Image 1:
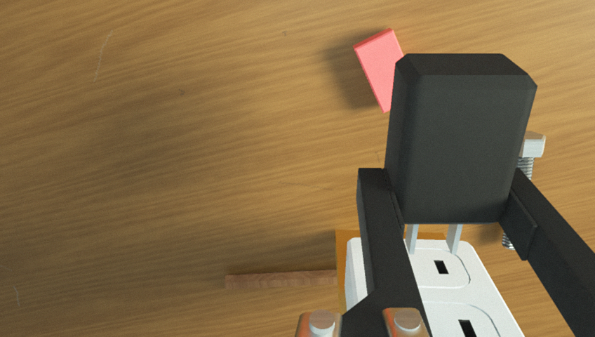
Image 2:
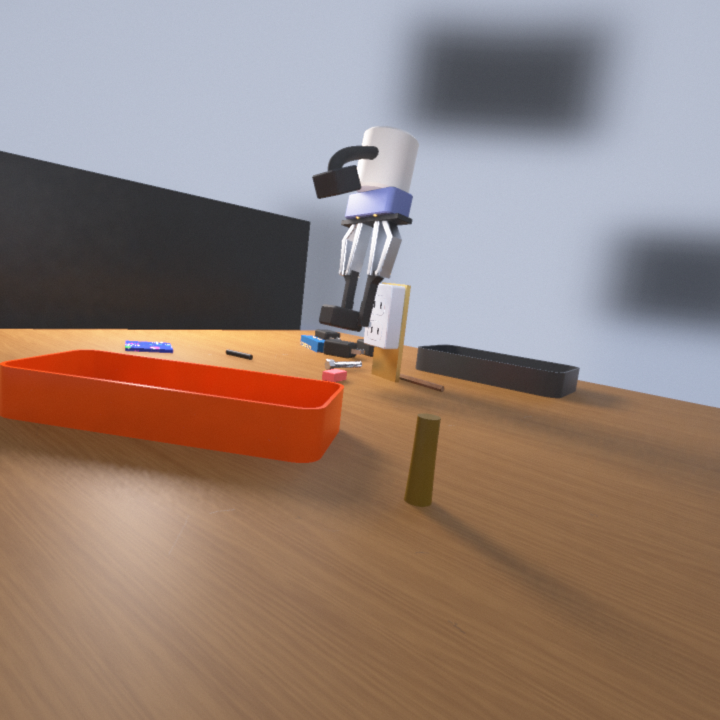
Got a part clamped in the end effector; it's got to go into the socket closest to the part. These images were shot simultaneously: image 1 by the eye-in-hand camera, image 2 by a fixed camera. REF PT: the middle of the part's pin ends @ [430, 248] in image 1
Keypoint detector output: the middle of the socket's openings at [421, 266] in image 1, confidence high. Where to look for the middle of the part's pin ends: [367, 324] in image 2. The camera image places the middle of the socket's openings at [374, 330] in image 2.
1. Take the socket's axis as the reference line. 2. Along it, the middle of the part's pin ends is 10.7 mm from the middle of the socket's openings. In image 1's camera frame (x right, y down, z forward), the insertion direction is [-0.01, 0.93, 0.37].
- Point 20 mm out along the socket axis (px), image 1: [428, 211]
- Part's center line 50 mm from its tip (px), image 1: [458, 94]
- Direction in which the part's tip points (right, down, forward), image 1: [0.00, 0.86, 0.50]
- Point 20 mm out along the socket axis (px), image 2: [360, 329]
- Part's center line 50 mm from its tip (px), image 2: [332, 315]
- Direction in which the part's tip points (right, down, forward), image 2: [0.79, 0.15, 0.59]
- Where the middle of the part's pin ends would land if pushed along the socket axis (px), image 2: [375, 325]
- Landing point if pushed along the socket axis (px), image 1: [425, 277]
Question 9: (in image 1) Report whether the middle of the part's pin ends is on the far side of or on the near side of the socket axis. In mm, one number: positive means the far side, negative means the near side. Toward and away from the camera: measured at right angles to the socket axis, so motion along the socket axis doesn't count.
-6
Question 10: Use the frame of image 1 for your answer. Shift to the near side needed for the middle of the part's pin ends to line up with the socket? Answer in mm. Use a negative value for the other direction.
-6
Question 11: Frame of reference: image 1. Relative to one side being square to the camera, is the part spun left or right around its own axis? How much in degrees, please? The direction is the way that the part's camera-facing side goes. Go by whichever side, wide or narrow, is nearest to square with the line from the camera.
Right, 20°
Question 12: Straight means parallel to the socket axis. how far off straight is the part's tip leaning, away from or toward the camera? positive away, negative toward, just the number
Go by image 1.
+8°
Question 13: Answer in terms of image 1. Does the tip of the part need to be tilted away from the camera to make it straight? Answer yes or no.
no
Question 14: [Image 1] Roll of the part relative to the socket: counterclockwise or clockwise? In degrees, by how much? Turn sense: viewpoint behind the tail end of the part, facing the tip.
Counterclockwise, 2°
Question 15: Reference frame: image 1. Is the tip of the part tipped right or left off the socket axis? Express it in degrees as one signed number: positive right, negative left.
-2
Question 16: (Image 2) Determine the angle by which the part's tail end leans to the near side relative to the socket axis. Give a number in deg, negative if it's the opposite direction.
1
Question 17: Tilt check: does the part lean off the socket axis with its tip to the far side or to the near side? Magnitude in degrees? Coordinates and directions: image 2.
Far side, 1°
